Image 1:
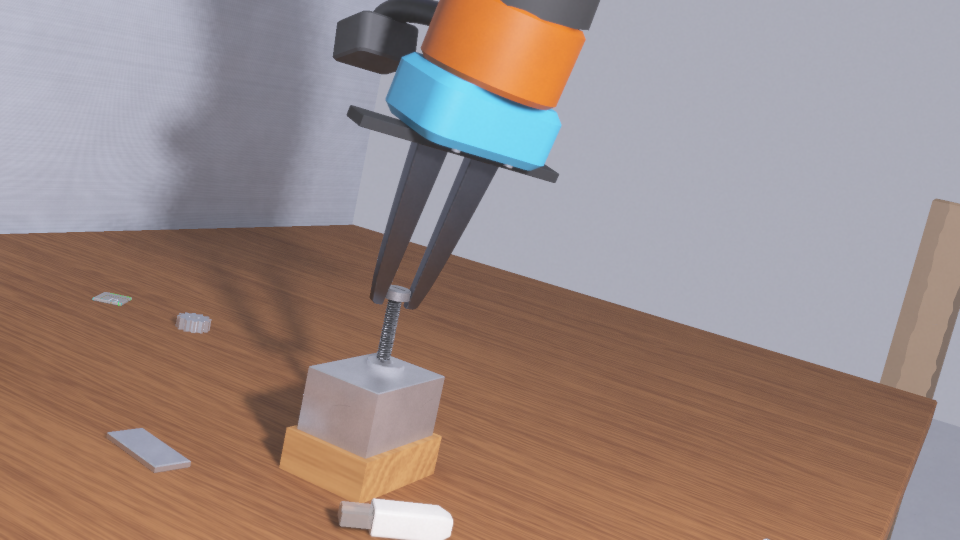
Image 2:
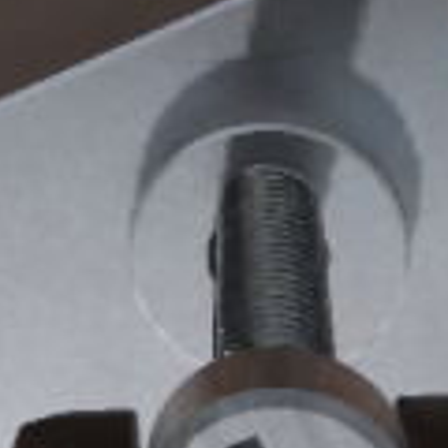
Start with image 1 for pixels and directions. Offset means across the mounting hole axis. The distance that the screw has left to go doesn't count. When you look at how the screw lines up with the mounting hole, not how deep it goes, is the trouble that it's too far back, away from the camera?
Yes

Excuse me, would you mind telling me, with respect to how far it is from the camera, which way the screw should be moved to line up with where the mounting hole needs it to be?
Nearer the camera

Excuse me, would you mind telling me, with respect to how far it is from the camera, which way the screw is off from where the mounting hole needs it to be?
Too far from the camera

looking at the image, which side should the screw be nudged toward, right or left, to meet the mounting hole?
right

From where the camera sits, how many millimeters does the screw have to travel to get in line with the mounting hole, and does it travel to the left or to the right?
1.9 mm, to the right
